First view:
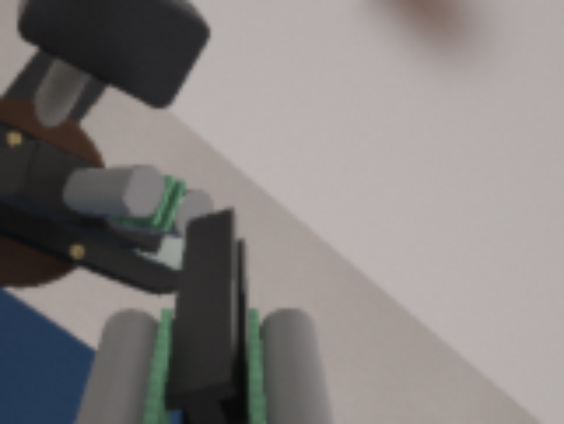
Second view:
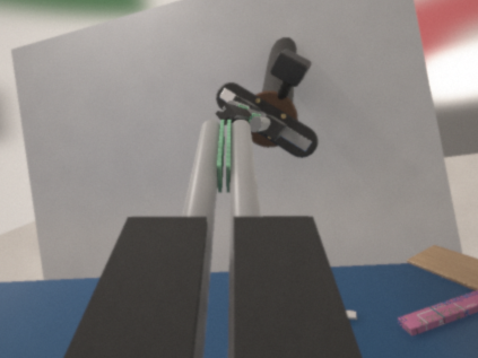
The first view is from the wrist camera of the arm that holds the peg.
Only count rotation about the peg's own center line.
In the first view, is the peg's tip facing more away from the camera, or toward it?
Away
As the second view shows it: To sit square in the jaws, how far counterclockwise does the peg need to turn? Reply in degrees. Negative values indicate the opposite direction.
17
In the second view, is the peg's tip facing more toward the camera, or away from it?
Toward
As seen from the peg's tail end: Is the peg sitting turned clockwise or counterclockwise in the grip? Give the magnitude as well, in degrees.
17° counterclockwise
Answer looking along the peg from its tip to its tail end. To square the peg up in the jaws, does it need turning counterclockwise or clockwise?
Counterclockwise
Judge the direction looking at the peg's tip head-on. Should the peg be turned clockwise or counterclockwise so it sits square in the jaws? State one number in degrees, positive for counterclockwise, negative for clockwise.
17
